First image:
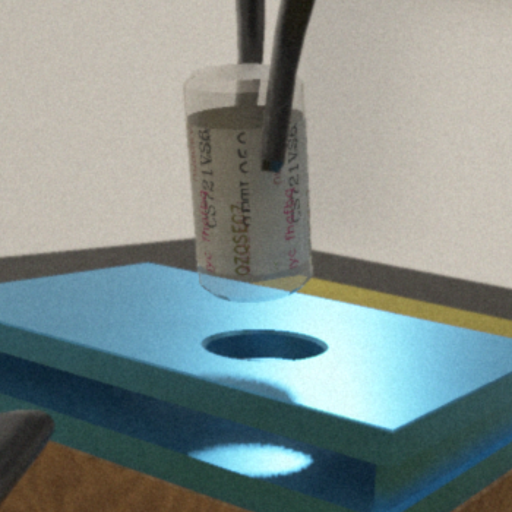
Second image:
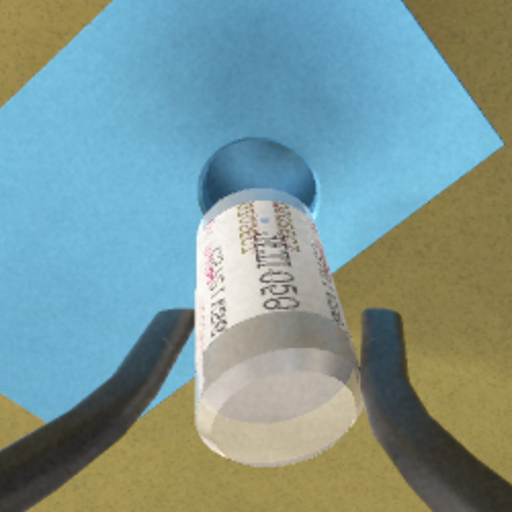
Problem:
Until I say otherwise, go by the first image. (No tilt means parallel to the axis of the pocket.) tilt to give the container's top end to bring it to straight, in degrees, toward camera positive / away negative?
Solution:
-10°

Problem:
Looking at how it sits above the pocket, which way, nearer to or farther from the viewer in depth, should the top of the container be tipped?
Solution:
Away from the viewer

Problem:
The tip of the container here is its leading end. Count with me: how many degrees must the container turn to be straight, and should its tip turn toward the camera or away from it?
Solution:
10 degrees, toward the camera.

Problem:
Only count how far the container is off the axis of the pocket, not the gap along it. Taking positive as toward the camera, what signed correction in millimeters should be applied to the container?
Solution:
-1 mm

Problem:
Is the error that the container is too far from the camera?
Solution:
No

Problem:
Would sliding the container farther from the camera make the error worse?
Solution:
No

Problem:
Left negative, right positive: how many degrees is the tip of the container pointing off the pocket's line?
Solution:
6°

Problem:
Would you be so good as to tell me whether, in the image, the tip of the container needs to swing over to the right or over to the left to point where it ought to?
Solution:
It needs to swing 6° over to the left.

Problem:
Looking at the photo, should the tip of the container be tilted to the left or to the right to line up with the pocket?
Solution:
To the left.

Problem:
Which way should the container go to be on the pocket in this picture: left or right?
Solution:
right
